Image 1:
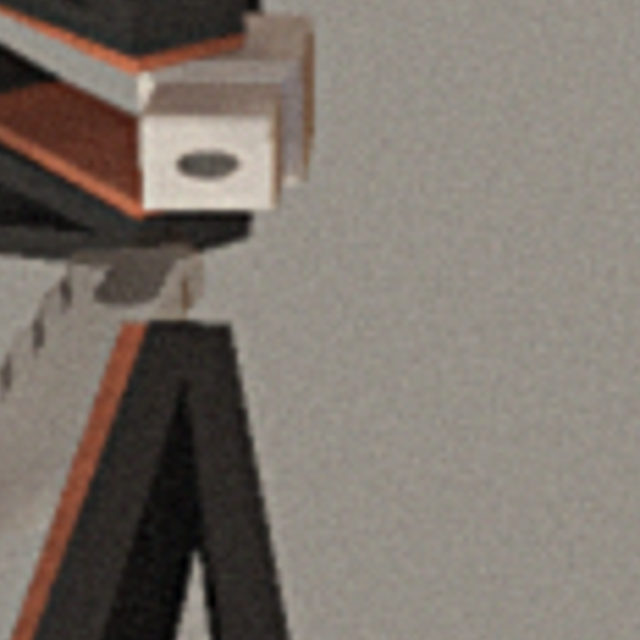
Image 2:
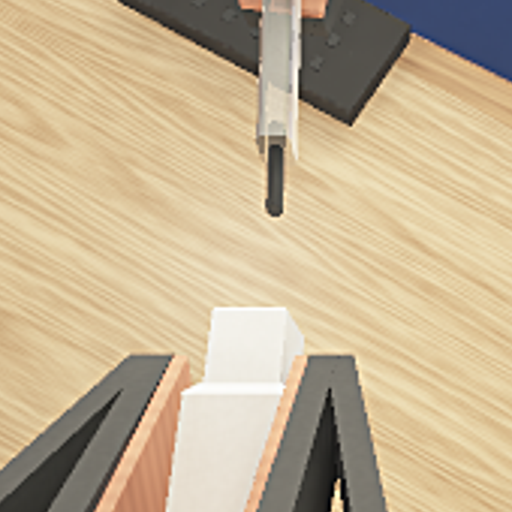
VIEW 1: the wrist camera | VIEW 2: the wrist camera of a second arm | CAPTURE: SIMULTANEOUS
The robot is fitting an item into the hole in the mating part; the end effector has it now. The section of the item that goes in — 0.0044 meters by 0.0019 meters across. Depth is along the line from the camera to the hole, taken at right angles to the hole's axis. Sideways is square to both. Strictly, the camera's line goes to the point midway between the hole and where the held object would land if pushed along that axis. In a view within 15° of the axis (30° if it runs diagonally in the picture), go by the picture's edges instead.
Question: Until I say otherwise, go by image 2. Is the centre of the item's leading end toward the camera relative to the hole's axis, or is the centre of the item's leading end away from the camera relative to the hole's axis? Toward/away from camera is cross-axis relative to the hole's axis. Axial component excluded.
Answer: toward
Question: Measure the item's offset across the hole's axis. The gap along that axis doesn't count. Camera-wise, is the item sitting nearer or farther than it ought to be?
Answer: nearer
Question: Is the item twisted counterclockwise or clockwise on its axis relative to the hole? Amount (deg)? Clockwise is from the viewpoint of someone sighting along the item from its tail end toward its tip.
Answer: 5° counterclockwise
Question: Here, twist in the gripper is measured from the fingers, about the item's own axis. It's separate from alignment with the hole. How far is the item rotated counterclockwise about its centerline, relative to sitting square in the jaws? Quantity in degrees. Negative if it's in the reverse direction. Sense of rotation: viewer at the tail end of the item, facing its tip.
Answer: +5
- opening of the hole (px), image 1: (208, 165)
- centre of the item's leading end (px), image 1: (159, 237)
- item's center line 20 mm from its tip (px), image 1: (91, 353)
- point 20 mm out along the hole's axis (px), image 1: (172, 274)
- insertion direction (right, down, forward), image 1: [-0.04, -0.25, 0.97]
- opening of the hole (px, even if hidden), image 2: (260, 320)
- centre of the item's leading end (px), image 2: (274, 211)
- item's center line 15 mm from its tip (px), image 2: (278, 92)
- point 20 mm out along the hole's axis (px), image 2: (278, 157)
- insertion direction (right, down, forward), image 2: [0.00, 0.90, -0.45]
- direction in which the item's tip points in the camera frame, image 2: [0.05, 0.92, -0.39]
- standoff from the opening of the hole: 12.2 mm
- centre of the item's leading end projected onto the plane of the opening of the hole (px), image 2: (262, 315)
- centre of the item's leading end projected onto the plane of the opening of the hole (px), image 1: (182, 173)
